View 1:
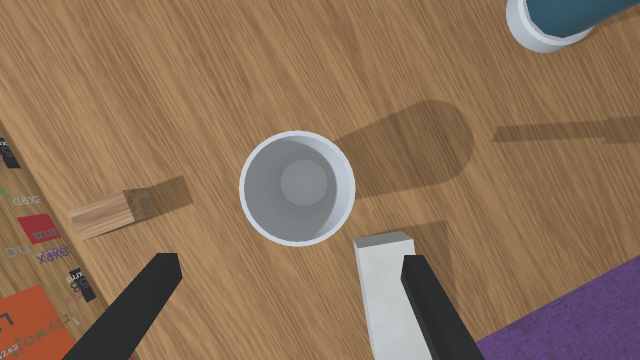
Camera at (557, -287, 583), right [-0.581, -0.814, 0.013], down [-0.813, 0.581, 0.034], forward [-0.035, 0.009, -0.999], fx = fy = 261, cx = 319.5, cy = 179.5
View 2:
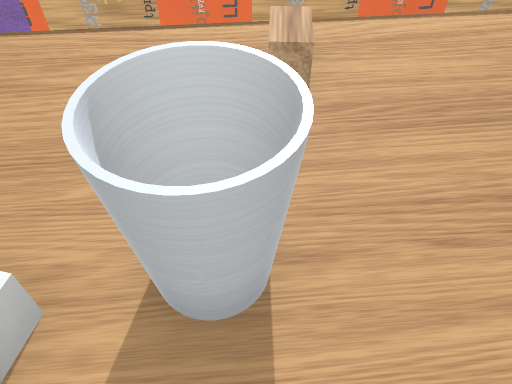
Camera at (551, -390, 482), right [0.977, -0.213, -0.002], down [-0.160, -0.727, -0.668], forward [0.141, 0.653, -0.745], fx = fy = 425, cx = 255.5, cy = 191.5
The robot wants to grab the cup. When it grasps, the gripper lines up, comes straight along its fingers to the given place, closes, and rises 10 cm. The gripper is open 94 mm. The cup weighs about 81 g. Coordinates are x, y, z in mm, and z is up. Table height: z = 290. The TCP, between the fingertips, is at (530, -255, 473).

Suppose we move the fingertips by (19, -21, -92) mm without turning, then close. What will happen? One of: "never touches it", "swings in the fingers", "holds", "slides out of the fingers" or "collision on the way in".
collision on the way in
